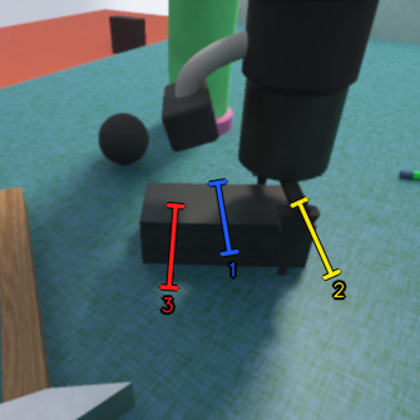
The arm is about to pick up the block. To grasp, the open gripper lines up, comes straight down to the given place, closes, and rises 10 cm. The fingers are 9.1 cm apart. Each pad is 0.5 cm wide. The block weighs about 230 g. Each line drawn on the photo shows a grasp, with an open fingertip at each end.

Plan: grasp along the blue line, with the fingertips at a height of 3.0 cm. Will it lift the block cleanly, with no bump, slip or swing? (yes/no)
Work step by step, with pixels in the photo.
Open fingertips: (229, 252) and (217, 182)
Way in: clear.
The fingers overlap it by 0.9 cm from their tips.
Width at the pads: 5.3 cm
Once gripped, the pads press on it head-on.
Weight: about 230 g
Center of mass: (222, 223), 0.1 cm horizontally from the middle of where it's gripped
The pads can hold that.
Answer: yes
